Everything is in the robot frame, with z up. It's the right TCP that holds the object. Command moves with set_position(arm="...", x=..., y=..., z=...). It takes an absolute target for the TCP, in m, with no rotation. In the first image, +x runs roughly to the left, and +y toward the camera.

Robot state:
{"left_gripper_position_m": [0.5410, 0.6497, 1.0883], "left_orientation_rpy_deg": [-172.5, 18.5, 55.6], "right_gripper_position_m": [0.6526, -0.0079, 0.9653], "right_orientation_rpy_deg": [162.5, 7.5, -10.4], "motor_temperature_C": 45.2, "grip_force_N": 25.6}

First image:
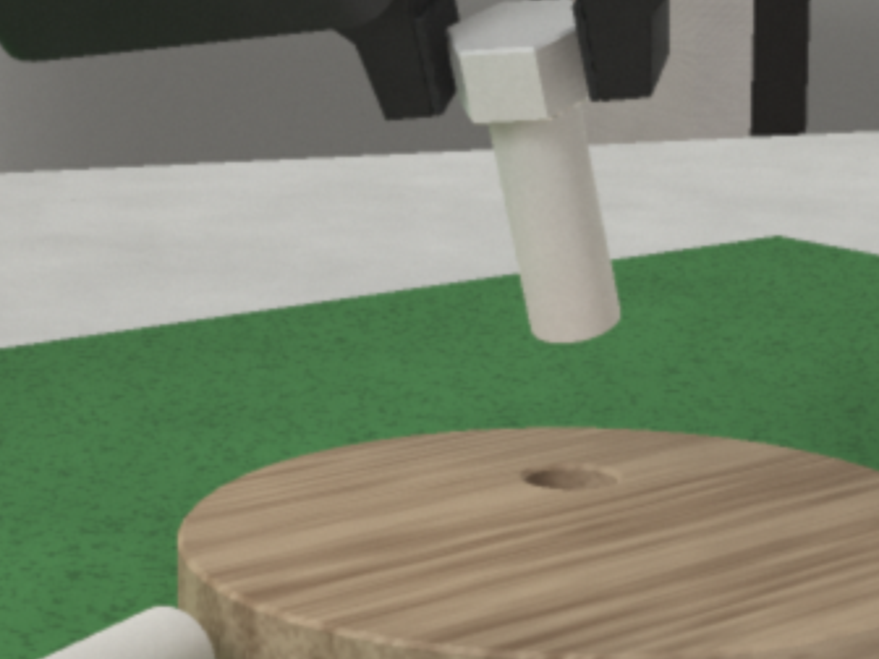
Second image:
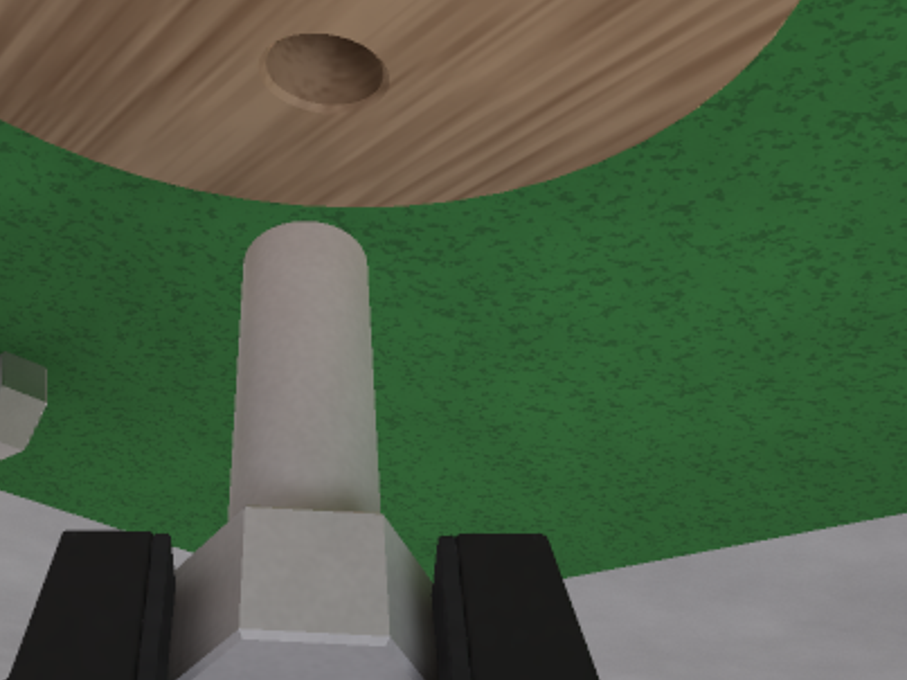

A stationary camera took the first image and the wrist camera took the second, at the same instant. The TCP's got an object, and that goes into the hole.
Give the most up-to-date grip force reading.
25.6 N
